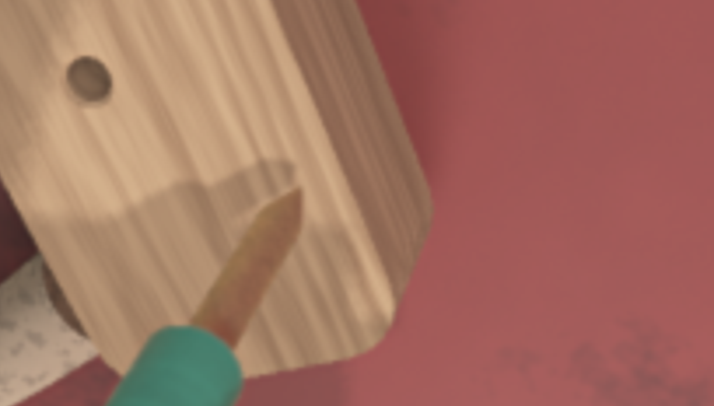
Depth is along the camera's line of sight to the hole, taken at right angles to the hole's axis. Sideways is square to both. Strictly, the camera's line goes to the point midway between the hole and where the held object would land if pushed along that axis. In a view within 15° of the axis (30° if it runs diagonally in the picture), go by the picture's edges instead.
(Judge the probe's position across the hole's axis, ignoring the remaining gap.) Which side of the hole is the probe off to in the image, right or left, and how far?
Right, 31.4 mm

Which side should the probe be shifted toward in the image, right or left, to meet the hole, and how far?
Left, 31.4 mm

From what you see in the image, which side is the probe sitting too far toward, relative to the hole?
The right
